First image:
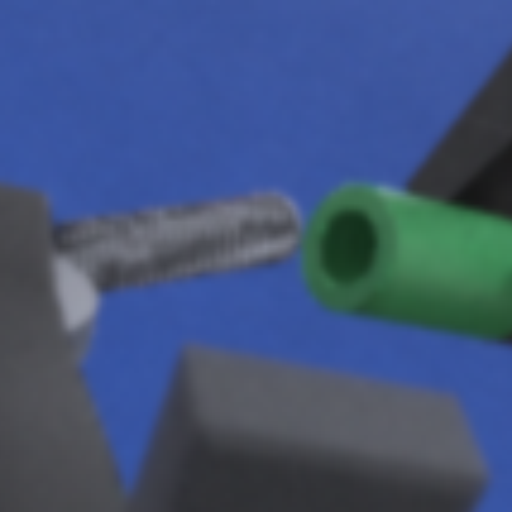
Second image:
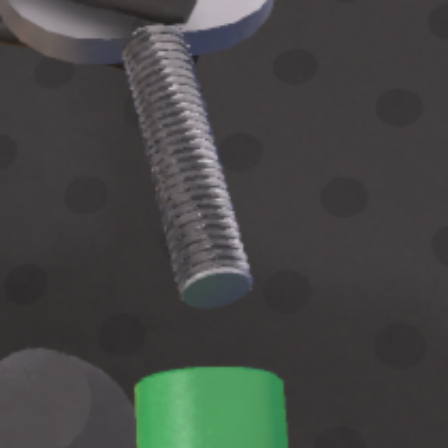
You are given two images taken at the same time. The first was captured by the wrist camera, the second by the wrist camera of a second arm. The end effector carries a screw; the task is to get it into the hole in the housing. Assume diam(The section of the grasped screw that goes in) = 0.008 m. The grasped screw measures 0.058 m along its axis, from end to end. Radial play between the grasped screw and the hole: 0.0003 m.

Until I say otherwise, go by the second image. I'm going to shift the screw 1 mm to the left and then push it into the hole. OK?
No. Tilt the screw's back end 9 deg to the right and 13 deg toward the viewer, pivoting on its tip. Then make that move, and guide it straight in.
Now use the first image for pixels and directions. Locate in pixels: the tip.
[277, 227]
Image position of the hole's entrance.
[346, 247]
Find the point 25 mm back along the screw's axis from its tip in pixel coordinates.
[101, 254]
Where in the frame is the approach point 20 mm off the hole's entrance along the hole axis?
[213, 218]
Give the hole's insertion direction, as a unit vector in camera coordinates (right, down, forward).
[0.82, 0.16, 0.55]
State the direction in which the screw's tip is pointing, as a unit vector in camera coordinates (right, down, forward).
[0.82, -0.11, 0.57]
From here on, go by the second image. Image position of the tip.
[216, 290]
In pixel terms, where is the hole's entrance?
[208, 382]
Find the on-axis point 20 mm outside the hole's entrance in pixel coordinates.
[197, 198]
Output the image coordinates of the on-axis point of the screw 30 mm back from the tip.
[160, 70]
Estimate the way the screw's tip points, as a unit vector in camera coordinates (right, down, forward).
[0.12, 0.83, -0.55]
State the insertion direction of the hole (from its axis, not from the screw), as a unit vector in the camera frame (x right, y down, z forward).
[0.00, 0.94, -0.33]
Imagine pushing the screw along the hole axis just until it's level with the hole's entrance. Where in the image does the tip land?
[222, 381]
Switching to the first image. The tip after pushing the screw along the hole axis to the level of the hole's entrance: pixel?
[338, 241]
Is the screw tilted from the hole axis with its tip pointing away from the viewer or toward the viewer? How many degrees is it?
away, 3 deg
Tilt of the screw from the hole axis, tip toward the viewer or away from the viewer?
away
